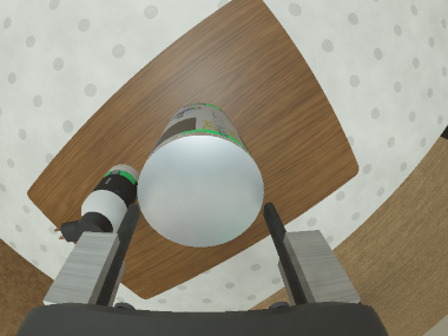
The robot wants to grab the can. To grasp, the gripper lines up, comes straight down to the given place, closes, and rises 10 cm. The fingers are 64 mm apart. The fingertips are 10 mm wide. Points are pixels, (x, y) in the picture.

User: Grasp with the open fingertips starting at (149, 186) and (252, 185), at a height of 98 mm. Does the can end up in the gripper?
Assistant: No.
